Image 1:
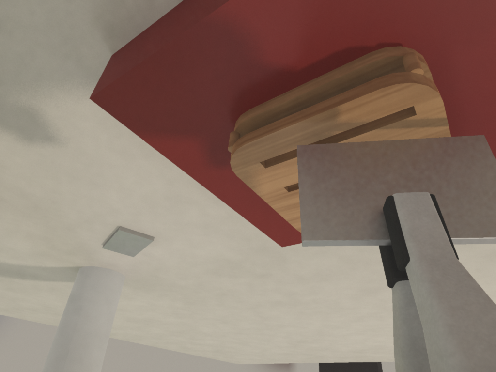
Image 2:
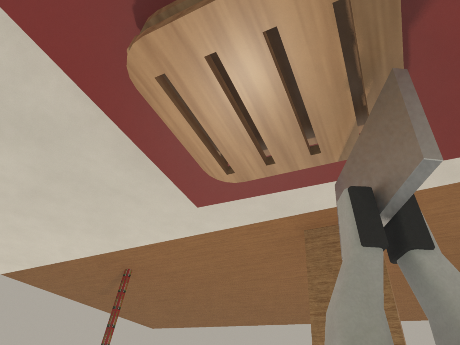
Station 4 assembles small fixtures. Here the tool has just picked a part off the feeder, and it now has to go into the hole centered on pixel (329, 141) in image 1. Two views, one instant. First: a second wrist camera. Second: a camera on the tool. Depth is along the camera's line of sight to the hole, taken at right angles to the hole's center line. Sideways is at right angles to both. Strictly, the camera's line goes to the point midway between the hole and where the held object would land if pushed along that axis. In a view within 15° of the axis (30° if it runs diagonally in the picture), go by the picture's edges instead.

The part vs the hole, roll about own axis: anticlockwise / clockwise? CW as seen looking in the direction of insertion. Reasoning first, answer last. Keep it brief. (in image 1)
Across its leading end, its midline runs from [296, 148] to [480, 138]
Matched to the hole, that would run from [305, 170] to [490, 109]
So it's rolled about 26° clockwise
Answer: Clockwise
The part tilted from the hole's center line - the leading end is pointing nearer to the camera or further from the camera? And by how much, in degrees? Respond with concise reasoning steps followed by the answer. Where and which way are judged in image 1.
Leading end at [385, 144]
20 mm back along its center line: [396, 189]
If it were straight, that would be at [396, 187]
The difference has a component of 1.5 px further from the camera
At about 1.59 px/mm, that's 1.5 / 1.59 = 0.9 mm
Its rear end leans asin(0.9 / 20) = 3° that way, so its leading end points nearer to the camera
Answer: 3° nearer
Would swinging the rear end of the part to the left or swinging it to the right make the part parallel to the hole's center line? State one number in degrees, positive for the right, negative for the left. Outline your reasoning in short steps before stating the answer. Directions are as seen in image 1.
Leading end at [385, 144]
20 mm back along its center line: [396, 189]
If it were straight, that would be at [396, 187]
The difference has a component of 0.5 px to the right
At about 3.21 px/mm, that's 0.5 / 3.21 = 0.2 mm
Its rear end leans asin(0.2 / 20) = 1° that way, so its leading end points to the left
Answer: -1
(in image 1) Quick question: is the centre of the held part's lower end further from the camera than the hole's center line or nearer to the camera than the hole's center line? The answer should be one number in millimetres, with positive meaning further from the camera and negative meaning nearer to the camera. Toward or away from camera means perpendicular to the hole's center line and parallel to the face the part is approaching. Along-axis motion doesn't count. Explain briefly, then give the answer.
Image 1: leading end at [385, 144], hole at [329, 141]
Image 2: leading end at [363, 139], hole at [356, 84]
Let g be the gap along the axis, d the offset away from image 1's camera, and s the offset to the right in image 1
s ≈ 20.4 mm
In image 1 it looks 3.9 mm out along the axis: 0.74 g + 0.67 d - 0.07 s = 3.9
In image 2 it looks -3.4 mm across the axis (right is positive): -0.96 d - 0.29 s = -3.4
Solving: g = 9.6 mm, d = -2.6 mm
Answer: -2.6
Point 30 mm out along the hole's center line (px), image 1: [336, 201]
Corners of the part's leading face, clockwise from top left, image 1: [296, 145], [483, 134], [477, 143], [296, 152]
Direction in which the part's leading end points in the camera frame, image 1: [0.04, -0.84, 0.54]
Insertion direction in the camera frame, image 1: [0.06, -0.82, 0.57]
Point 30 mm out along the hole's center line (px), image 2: [372, 140]
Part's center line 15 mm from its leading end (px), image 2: [368, 167]
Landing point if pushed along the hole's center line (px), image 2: [358, 123]
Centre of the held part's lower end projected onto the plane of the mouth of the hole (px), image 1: [381, 126]
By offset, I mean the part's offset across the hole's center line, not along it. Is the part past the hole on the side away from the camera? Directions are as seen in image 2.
Yes
